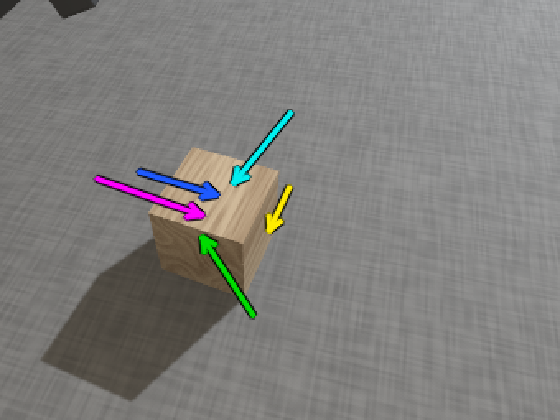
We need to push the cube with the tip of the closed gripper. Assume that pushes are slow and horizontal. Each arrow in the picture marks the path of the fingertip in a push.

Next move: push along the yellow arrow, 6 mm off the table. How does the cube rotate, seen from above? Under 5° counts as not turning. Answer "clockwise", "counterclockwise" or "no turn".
clockwise
